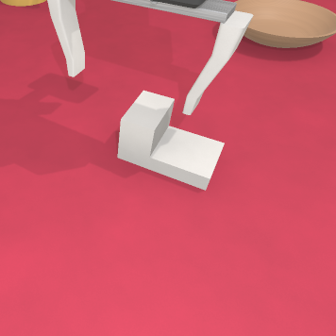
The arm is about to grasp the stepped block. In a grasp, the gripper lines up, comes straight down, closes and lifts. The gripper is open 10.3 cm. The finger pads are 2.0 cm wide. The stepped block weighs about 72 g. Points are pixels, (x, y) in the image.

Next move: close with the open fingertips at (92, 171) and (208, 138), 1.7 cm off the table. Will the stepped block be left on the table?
Yes.
